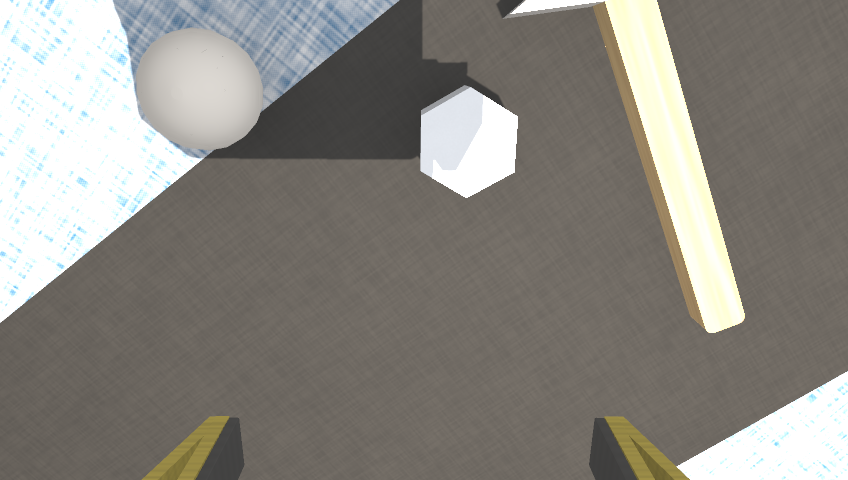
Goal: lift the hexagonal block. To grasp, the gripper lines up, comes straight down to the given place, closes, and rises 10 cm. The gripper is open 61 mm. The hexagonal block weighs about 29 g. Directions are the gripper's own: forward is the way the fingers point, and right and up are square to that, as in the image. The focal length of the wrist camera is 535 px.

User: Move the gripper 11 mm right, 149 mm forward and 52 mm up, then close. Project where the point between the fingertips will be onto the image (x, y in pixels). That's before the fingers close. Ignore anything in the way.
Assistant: (444, 95)

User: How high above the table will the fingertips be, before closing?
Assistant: 7 mm

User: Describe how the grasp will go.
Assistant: A finger catches its edge, and pushes it aside.

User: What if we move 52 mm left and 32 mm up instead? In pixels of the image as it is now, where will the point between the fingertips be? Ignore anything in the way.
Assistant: (80, 267)

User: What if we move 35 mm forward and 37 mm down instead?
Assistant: (417, 470)

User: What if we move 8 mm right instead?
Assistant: (465, 440)

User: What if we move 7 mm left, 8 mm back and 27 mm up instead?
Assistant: (368, 321)
